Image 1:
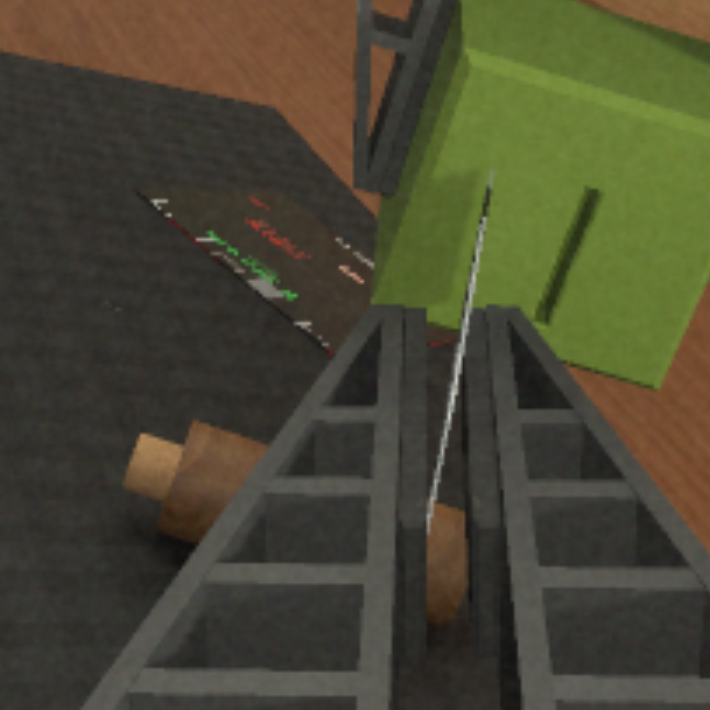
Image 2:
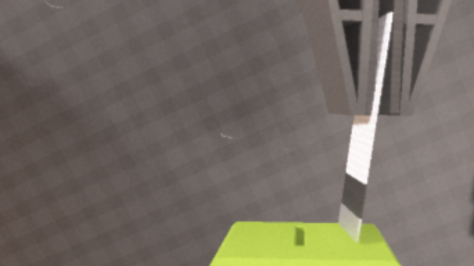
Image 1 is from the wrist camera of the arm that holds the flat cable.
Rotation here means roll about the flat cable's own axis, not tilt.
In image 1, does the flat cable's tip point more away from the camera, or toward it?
away
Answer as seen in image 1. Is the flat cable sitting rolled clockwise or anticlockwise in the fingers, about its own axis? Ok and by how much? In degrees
clockwise, 10°
